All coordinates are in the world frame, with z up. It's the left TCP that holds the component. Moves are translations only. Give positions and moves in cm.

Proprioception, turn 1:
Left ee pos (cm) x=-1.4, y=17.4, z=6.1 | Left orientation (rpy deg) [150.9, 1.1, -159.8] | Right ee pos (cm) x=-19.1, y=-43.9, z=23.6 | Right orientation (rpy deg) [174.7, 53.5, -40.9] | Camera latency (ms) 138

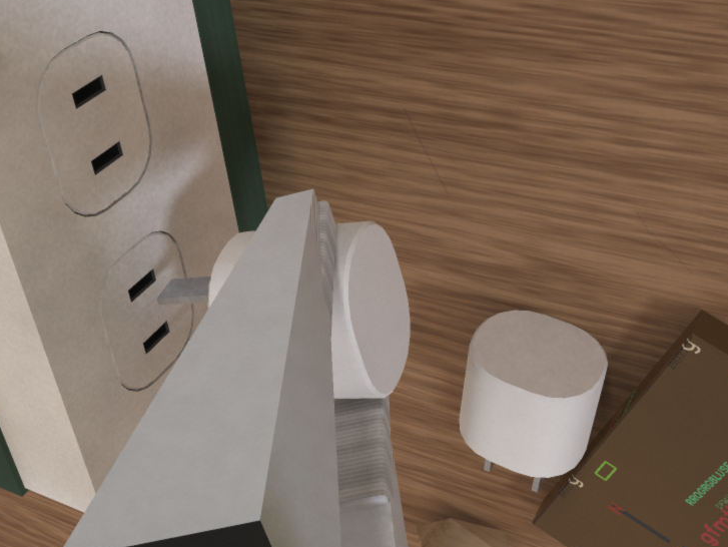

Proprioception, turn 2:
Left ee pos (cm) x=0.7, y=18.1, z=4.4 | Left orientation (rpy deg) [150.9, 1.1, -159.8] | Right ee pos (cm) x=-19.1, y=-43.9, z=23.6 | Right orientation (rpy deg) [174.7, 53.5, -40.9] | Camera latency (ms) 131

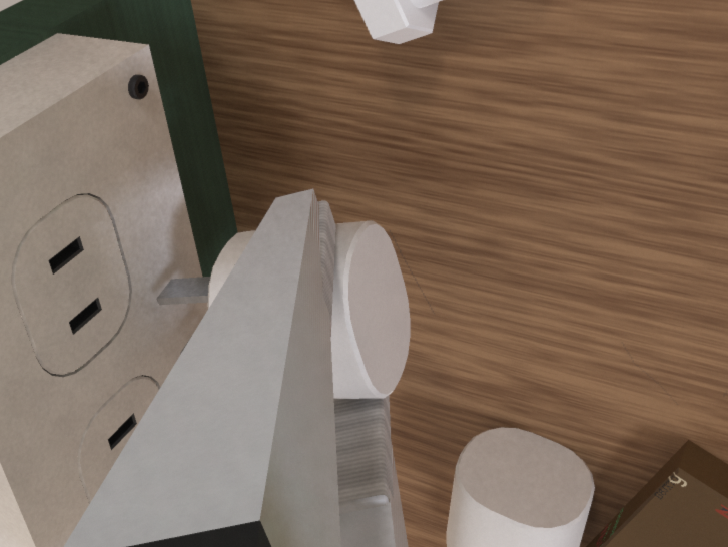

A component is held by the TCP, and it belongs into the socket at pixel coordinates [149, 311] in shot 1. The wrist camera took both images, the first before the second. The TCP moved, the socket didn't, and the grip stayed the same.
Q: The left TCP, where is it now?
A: x=0.7, y=18.1, z=4.4
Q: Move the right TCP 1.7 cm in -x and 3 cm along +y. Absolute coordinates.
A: x=-20.8, y=-40.9, z=23.6
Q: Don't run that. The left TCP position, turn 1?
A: x=-1.4, y=17.4, z=6.1
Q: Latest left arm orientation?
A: [150.9, 1.1, -159.8]
